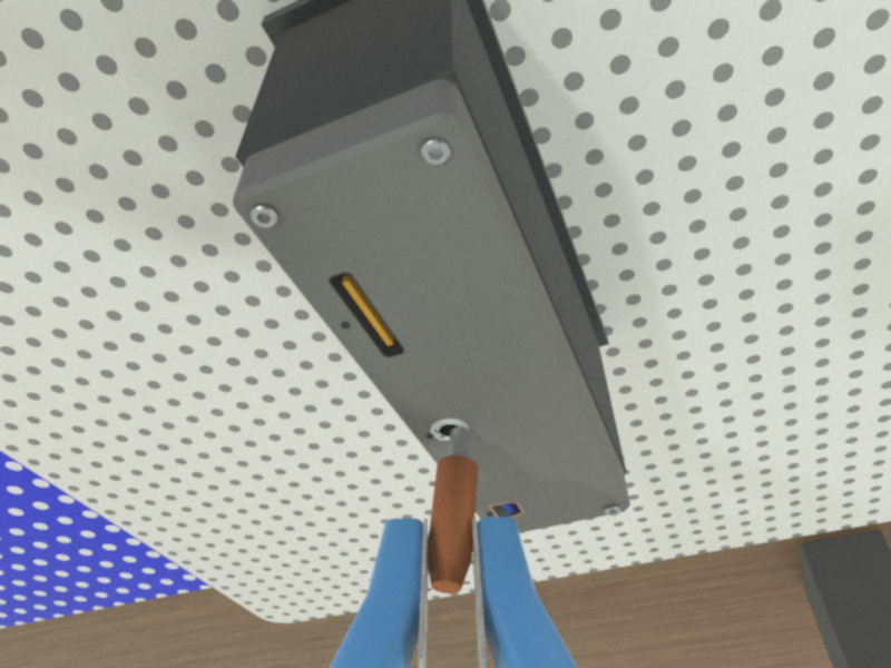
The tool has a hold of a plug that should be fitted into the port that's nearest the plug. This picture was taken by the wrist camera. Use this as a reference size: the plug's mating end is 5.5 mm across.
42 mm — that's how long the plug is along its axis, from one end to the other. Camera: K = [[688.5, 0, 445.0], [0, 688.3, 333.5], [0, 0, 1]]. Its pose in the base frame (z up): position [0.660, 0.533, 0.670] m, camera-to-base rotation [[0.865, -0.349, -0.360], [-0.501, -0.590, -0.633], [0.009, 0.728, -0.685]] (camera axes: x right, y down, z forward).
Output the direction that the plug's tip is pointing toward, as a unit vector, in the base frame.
[0.09, -0.05, -0.99]

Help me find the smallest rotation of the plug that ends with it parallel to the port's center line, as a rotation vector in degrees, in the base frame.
[3, 5, 0]

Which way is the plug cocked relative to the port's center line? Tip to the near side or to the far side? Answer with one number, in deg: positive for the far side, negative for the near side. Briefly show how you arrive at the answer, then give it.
If it were straight, the plug would be seen about 55° from end-on
It's seen about 55° from end-on
Its rear end leans 55 - 55 = 0°
Answer: 0

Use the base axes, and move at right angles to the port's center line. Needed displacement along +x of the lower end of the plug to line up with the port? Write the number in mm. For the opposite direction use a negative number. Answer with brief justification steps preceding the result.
Move right ≈ -2.9 mm, along [0.88, -0.48, 0.00]
Move to the far side ≈ 0.0 mm, along [-0.48, -0.88, 0.00]
x: -2.9 × 0.88 + 0.0 × -0.48 = -2.6 mm
Answer: -2.6

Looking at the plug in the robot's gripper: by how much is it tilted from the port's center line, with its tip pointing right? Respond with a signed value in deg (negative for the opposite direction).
6

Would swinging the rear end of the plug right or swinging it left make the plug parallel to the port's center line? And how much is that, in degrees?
6 degrees right

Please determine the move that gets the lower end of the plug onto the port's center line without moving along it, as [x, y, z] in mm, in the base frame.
[-2.6, 1.4, 0.0]

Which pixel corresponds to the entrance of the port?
[449, 430]

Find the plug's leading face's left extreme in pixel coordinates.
[453, 430]

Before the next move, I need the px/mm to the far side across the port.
2.2

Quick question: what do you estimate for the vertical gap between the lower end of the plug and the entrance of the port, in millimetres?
0.3

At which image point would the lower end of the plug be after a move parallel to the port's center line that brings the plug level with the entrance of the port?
[460, 430]

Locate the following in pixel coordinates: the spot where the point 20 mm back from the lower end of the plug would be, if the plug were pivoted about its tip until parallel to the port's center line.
[462, 499]
